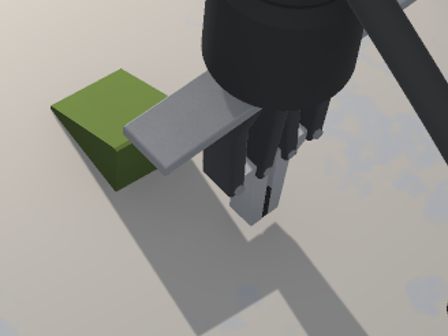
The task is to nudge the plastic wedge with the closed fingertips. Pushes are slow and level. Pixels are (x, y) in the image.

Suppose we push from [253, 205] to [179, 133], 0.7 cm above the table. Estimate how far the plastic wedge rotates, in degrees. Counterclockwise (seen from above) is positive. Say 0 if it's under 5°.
14
